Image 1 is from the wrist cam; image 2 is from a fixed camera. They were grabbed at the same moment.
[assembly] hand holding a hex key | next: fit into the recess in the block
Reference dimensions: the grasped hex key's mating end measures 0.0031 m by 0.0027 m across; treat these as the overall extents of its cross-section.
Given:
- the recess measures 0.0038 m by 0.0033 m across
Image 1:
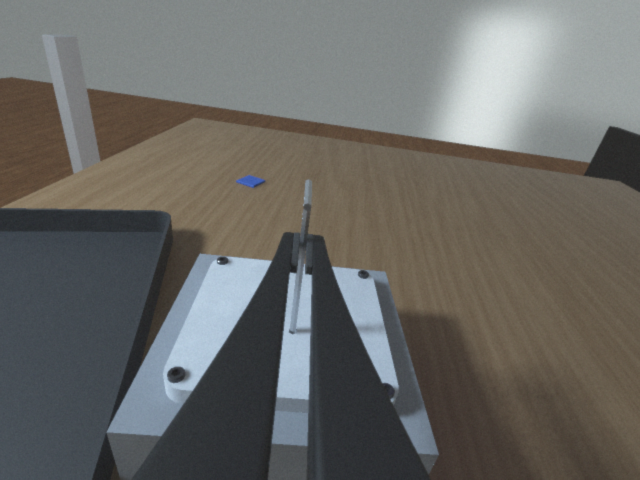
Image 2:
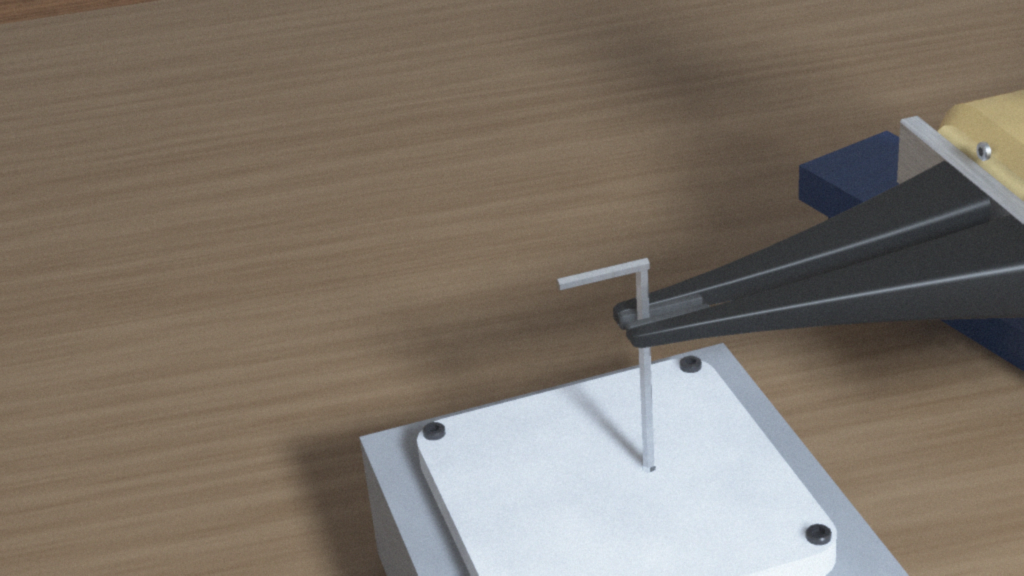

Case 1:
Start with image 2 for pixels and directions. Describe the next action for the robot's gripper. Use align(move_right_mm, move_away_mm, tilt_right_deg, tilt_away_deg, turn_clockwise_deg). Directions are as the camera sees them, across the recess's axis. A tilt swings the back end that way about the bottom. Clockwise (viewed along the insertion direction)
align(-0.1, 0.1, 0, 0, 0)
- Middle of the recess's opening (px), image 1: [292, 331]
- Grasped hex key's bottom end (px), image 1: [292, 329]
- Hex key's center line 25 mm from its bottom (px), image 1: [298, 284]
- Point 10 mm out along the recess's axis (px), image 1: [295, 313]
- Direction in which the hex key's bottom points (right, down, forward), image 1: [-0.12, 0.86, 0.50]
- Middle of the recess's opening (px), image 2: [648, 467]
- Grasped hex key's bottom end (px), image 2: [648, 464]
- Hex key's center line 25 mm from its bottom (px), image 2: [645, 385]
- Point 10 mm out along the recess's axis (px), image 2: [647, 436]
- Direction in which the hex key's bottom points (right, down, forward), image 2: [0.07, 0.84, 0.53]
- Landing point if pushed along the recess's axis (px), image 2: [649, 468]
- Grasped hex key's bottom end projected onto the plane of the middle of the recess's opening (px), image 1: [292, 331]
